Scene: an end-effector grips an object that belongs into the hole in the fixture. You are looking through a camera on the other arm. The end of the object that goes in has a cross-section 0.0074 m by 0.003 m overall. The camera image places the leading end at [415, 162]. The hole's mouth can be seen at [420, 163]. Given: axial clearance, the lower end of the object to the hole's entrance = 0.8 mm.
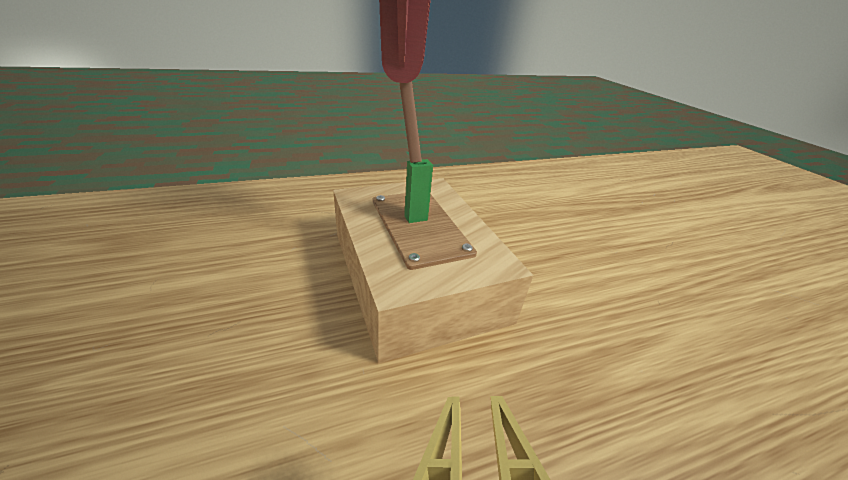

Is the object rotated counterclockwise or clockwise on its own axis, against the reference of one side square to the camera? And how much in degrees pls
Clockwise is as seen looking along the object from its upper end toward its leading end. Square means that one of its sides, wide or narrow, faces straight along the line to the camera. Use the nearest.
Unclear from this view: somewhere between 32 deg clockwise and 8 deg counterclockwise. I'd look again from closer, or from another side.
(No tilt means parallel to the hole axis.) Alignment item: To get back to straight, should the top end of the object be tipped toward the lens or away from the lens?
The top end should be tipped 12° toward the lens.
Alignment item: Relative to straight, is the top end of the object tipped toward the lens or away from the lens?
The top end is tipped 12° away from the lens.
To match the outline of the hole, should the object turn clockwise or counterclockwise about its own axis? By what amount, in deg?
Can't tell exactly from this view: somewhere between 5 deg counterclockwise and 46 deg counterclockwise. I'd look again from closer, or from another side.
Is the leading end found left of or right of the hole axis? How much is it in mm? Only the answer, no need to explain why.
Left, 2.7 mm
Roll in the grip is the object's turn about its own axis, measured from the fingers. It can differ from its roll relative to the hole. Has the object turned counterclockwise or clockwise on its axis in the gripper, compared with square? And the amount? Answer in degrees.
Can't tell exactly from this view: probably between 14 deg clockwise and 27 deg counterclockwise. A closer look or another angle would help.
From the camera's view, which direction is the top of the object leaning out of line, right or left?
Left
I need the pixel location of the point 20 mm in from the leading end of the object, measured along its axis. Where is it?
[411, 129]
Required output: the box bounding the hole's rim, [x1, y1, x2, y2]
[413, 161, 426, 164]
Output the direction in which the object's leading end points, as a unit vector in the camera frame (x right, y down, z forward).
[0.12, 0.91, 0.40]
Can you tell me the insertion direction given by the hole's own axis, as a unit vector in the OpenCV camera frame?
[-0.08, 0.81, 0.59]
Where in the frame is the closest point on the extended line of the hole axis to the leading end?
[420, 161]
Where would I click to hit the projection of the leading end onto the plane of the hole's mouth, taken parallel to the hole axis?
[415, 163]
